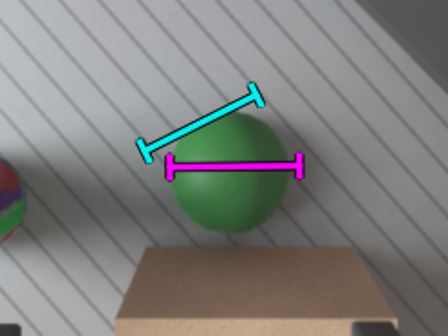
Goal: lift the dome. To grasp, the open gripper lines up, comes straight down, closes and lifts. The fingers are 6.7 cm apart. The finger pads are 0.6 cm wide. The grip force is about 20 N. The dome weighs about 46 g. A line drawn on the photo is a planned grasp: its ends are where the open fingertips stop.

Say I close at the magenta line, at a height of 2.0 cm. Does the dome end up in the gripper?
No.
